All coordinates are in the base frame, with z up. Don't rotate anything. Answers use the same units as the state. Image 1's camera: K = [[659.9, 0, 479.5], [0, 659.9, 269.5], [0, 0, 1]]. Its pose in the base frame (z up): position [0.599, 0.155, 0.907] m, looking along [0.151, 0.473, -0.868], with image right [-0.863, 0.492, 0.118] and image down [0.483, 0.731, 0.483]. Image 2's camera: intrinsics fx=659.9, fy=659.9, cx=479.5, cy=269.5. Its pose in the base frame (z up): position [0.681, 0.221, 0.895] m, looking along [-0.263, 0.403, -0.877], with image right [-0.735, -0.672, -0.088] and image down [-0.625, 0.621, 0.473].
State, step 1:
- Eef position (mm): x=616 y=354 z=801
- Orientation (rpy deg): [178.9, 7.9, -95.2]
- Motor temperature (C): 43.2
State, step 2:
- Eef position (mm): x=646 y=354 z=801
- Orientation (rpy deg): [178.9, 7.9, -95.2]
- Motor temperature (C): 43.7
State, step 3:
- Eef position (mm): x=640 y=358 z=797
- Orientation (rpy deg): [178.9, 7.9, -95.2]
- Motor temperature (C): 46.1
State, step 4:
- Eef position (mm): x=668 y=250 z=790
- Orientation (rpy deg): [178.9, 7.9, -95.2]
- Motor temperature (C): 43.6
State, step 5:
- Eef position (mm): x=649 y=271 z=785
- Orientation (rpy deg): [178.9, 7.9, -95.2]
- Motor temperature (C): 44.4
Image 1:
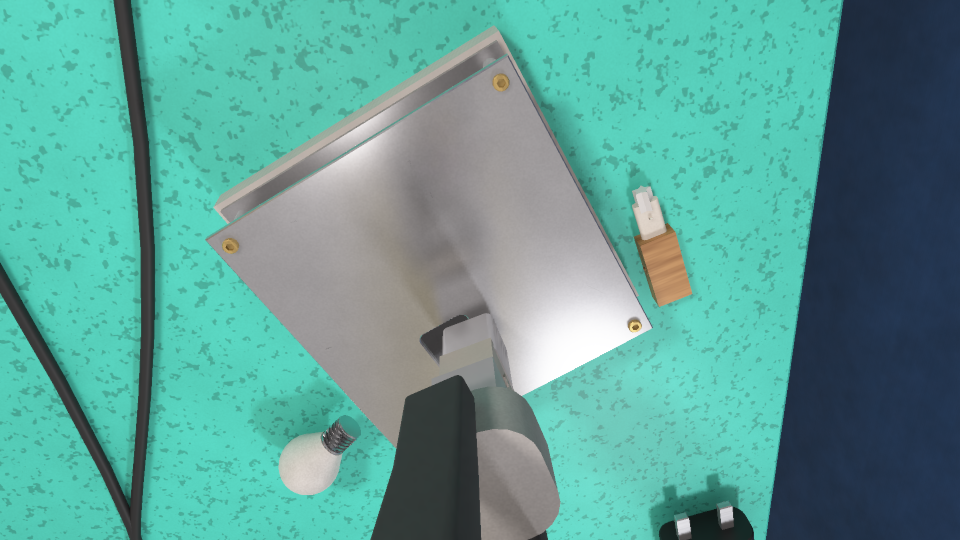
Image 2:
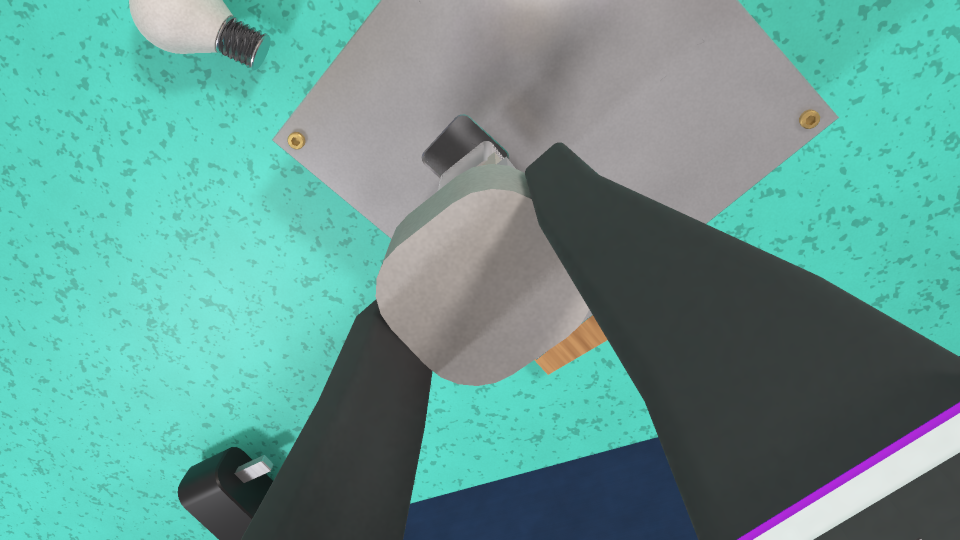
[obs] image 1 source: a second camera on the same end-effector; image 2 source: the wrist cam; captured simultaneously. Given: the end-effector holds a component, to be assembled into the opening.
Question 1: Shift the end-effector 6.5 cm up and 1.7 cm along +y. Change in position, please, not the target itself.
x=0 y=17 z=65

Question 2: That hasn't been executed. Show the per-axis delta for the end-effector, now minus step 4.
x=-19 y=21 z=-5
